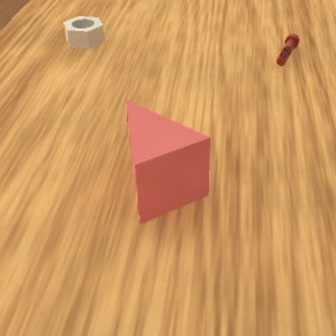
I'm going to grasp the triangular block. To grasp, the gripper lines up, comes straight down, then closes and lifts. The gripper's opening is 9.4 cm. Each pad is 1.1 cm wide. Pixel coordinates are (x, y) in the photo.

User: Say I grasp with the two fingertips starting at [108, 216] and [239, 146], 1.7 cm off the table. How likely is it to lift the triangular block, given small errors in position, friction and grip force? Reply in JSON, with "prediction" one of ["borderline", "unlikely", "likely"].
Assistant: {"prediction": "likely"}
